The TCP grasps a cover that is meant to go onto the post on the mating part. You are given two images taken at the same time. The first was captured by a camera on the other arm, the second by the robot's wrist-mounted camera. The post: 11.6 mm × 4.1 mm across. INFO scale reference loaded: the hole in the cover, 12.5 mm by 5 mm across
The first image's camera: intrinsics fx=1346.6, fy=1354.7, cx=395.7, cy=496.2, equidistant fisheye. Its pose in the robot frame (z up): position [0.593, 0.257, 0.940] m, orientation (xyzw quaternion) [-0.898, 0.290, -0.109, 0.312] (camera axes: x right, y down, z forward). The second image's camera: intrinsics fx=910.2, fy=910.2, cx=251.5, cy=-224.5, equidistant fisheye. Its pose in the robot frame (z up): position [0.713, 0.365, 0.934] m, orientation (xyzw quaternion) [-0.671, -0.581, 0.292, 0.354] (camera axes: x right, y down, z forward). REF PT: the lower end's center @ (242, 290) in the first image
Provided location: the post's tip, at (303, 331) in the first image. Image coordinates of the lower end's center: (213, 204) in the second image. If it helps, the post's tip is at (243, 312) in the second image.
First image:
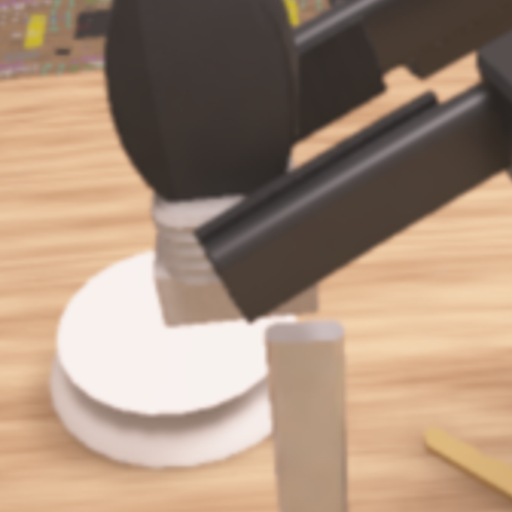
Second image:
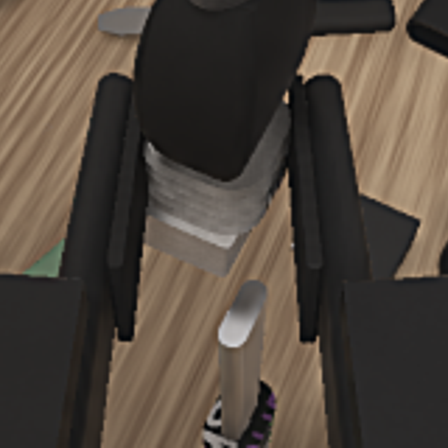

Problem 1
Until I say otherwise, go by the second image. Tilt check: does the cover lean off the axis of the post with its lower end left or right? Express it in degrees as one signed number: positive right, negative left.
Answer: -3.3

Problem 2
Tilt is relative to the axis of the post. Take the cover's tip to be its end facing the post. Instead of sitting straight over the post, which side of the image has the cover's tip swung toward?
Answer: Left

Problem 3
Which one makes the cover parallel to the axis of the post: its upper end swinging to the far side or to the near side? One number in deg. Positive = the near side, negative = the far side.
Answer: +3.1

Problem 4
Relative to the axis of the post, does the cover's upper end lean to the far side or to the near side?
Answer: far side

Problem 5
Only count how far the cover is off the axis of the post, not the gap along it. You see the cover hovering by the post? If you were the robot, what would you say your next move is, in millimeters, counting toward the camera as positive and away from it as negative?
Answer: +10.2 mm

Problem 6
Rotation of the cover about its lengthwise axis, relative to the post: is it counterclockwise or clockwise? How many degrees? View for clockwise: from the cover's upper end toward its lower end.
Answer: clockwise, 0.2°

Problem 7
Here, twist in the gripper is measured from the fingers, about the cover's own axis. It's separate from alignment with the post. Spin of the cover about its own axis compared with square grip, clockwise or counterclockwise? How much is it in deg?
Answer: clockwise, 24.3°

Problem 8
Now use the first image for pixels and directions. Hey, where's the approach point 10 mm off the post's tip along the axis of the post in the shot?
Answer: (301, 279)

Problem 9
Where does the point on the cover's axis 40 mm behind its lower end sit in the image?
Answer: (194, 22)

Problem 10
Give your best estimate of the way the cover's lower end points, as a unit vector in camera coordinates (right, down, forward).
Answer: [0.06, 0.64, 0.76]

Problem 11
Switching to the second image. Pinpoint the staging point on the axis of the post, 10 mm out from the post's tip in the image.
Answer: (244, 287)

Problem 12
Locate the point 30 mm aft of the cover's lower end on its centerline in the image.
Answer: (226, 69)

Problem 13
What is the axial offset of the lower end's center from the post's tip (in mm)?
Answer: 15.7 mm

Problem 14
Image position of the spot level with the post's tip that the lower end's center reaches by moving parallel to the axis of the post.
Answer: (215, 251)

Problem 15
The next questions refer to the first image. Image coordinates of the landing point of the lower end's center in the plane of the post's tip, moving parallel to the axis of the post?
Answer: (249, 373)

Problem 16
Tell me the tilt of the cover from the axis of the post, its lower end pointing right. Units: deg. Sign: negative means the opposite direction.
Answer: +4.1

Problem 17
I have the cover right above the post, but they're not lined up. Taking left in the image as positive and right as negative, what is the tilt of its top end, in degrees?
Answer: 4.1°
